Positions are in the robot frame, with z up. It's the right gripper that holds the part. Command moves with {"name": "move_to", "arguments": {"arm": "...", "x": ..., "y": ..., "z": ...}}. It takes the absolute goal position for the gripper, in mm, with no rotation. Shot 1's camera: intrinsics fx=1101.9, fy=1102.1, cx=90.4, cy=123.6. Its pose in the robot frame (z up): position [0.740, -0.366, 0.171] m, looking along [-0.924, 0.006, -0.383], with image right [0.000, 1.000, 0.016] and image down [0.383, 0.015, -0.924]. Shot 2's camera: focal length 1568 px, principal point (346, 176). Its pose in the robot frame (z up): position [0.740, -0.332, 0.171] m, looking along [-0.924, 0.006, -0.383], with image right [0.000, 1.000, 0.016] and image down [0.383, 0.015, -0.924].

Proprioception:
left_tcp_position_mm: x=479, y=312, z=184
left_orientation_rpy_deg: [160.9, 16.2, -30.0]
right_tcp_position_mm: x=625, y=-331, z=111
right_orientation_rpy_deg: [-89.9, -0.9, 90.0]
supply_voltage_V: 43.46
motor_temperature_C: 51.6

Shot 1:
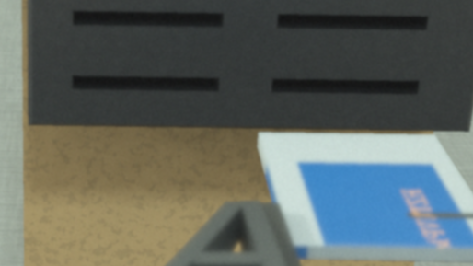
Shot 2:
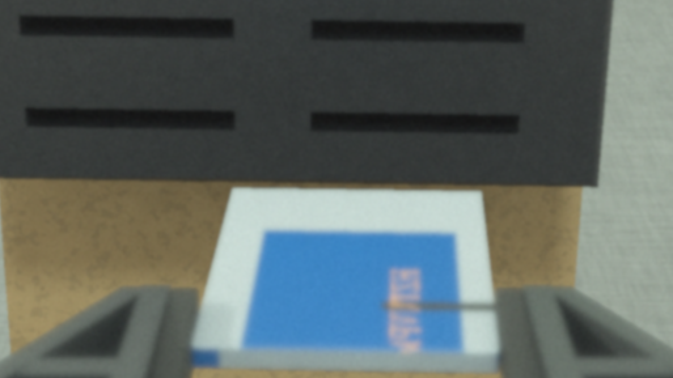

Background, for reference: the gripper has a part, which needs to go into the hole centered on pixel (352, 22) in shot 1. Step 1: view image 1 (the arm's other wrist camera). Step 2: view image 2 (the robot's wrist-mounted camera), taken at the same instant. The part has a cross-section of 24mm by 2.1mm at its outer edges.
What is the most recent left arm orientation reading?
[160.9, 16.2, -30.0]

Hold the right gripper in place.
{"name": "move_to", "arguments": {"arm": "right", "x": 625, "y": -331, "z": 111}}

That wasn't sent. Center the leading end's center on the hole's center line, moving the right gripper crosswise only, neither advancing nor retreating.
{"name": "move_to", "arguments": {"arm": "right", "x": 625, "y": -324, "z": 118}}
